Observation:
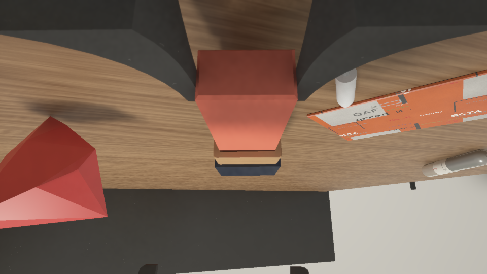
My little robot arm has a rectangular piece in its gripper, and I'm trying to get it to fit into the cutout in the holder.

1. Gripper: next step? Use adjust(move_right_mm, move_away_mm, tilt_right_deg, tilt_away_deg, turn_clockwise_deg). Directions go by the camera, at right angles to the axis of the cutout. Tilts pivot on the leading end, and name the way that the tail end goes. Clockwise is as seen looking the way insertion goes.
adjust(0.0, -0.1, 0, 0, -1)
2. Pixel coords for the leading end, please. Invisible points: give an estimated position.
(247, 135)
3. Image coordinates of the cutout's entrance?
(247, 136)
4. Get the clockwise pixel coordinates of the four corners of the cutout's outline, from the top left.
(220, 122), (273, 121), (275, 151), (219, 151)
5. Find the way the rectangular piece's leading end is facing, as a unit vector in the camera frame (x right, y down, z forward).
[0.02, 0.27, 0.96]
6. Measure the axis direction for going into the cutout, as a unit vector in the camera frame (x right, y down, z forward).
[0.02, 0.27, 0.96]
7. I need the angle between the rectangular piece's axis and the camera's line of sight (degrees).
16°
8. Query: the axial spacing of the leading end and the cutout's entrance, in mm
1.9 mm
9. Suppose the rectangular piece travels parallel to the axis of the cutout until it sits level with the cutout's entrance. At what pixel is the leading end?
(247, 136)
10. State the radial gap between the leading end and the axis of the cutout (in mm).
0.1 mm
